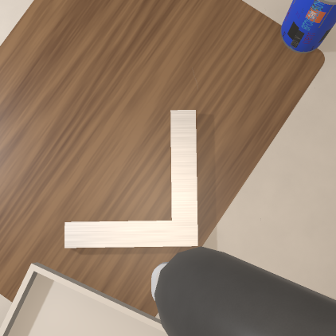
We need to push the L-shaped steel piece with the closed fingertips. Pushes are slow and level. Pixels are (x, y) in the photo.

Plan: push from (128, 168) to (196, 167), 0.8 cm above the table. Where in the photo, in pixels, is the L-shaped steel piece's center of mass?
(156, 202)

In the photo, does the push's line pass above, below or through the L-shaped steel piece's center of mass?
Above it

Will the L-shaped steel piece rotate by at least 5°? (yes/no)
yes
